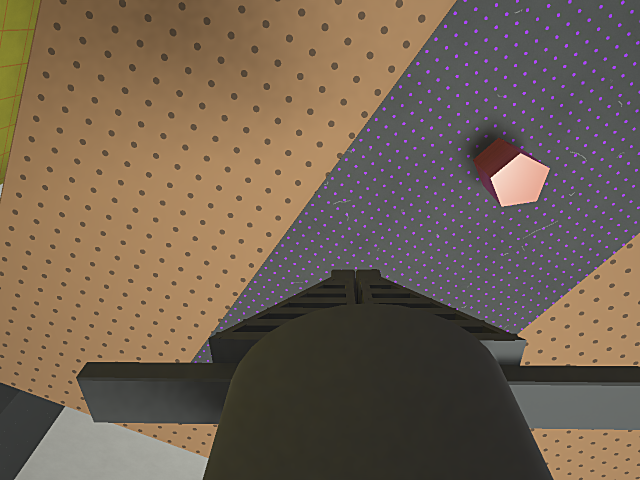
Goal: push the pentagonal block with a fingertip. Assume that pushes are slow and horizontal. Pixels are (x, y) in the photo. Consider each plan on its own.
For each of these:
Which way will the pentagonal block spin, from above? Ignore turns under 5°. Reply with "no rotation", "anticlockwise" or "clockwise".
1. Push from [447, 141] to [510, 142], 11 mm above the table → clockwise
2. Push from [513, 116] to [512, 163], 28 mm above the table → no rotation
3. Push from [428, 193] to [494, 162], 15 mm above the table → clockwise
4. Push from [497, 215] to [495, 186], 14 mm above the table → clockwise
